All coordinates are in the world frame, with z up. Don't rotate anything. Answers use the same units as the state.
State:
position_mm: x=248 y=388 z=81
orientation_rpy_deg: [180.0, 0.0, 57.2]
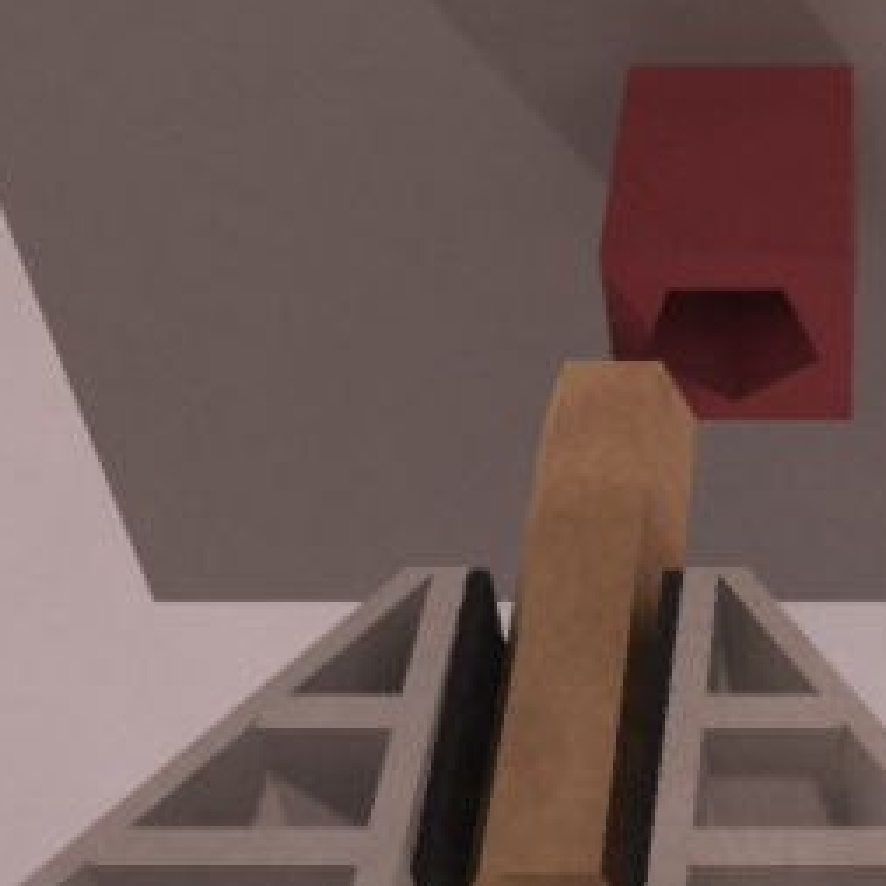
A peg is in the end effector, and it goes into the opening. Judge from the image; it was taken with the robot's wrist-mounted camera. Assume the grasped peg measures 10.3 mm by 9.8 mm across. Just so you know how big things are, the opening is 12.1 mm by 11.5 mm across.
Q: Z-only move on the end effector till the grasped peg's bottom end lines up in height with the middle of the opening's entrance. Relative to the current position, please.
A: x=0 y=0 z=-2
